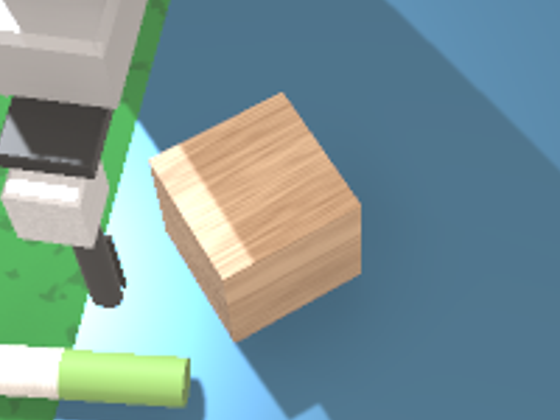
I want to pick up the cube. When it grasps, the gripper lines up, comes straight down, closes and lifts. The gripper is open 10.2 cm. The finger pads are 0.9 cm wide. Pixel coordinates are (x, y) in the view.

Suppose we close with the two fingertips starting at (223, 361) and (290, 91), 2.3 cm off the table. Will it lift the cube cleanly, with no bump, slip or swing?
Yes.
